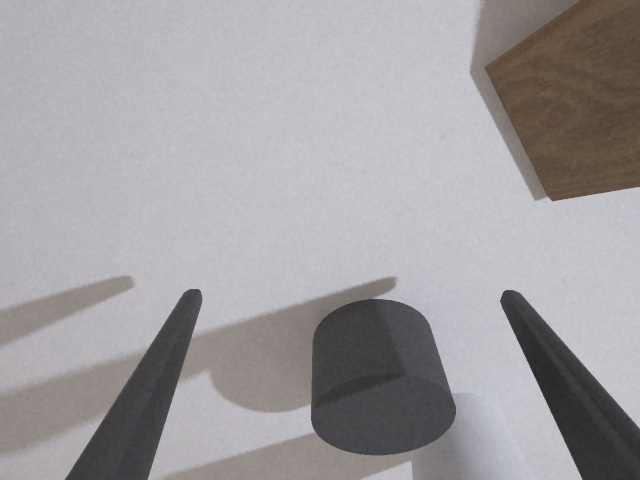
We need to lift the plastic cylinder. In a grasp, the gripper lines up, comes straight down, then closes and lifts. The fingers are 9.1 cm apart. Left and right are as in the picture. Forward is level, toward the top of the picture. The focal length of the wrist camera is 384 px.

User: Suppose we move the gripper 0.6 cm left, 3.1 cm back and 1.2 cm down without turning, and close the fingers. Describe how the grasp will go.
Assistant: It slips out as the fingers close.
